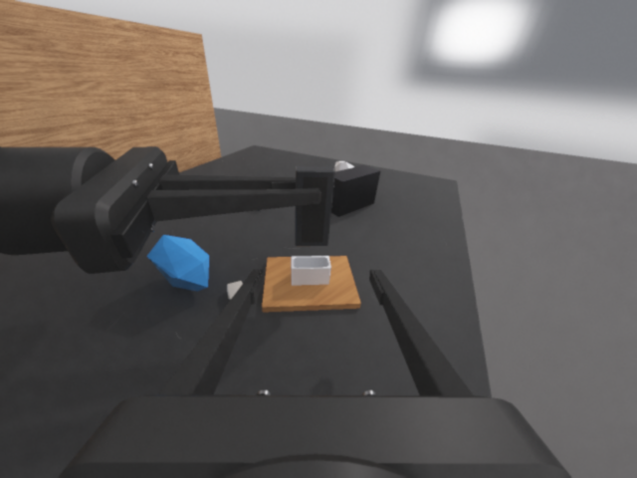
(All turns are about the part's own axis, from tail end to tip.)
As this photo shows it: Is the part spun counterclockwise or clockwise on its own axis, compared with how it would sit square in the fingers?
Clockwise
